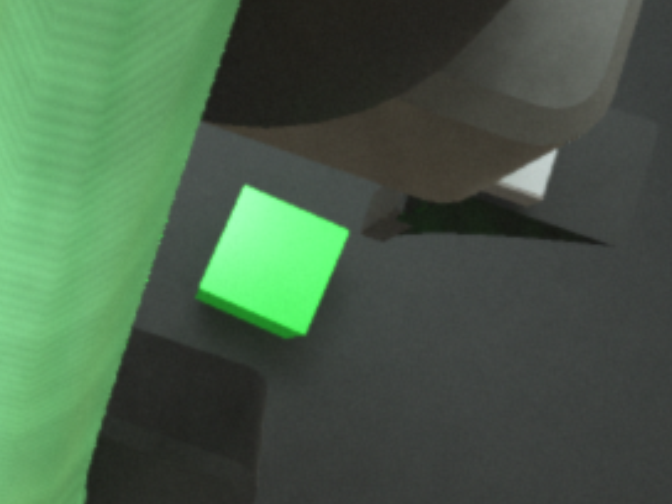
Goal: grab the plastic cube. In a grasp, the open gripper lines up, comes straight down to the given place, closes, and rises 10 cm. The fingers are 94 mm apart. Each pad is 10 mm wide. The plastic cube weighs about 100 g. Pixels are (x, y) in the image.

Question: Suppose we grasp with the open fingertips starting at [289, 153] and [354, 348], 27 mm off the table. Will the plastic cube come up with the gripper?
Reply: No.
